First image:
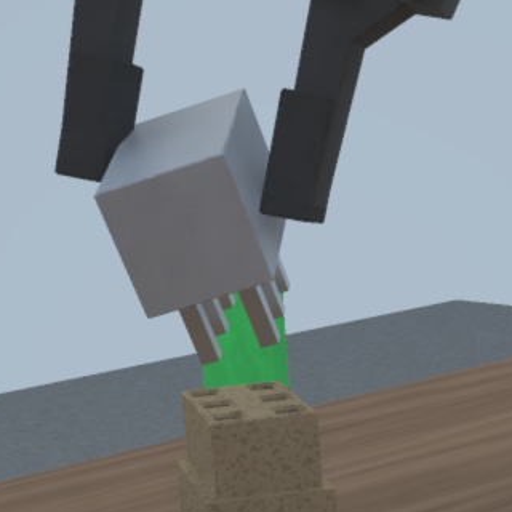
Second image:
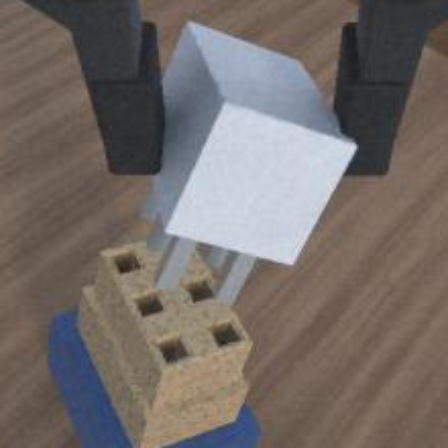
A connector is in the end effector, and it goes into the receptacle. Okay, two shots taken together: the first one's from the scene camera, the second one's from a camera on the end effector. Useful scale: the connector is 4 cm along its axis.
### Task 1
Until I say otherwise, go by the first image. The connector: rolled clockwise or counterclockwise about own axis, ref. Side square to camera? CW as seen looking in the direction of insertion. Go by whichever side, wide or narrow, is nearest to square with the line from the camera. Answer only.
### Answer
Clockwise
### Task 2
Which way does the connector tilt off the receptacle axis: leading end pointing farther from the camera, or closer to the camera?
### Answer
Farther
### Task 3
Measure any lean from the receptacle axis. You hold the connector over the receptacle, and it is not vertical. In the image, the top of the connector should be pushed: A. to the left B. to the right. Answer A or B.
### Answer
B
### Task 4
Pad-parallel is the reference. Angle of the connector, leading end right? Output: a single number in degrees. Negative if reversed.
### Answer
24
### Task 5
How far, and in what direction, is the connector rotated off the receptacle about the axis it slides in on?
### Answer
21 degrees clockwise
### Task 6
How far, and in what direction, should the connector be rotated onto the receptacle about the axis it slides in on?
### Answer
21 degrees counterclockwise
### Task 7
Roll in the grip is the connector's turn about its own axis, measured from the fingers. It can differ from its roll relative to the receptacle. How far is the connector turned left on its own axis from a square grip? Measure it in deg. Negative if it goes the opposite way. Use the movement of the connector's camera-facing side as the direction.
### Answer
-14
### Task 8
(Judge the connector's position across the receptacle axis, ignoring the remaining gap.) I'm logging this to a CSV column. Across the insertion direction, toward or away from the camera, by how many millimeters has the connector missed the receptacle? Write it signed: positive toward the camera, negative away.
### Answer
-1.3
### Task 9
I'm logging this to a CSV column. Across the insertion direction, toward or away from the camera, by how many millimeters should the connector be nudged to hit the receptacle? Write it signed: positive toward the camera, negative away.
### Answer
1.3
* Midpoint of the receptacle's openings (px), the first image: (246,400)
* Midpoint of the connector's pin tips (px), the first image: (247,323)
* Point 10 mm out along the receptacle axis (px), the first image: (243,351)
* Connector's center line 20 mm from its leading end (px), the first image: (210,233)
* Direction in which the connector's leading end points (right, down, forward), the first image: [0.34, 0.82, 0.45]
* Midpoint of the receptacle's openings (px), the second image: (175,295)
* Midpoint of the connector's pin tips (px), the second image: (183,254)
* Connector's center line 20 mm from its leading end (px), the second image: (223,170)
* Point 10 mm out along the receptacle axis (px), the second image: (183,265)
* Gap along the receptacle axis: 15.2 mm
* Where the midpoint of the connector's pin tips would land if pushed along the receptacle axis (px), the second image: (170,300)
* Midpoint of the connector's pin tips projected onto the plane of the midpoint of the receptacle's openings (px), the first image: (253,398)
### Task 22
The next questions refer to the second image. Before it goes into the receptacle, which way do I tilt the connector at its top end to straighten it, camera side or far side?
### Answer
Camera side
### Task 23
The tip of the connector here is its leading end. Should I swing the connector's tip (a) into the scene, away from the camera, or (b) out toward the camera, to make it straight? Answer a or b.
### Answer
a
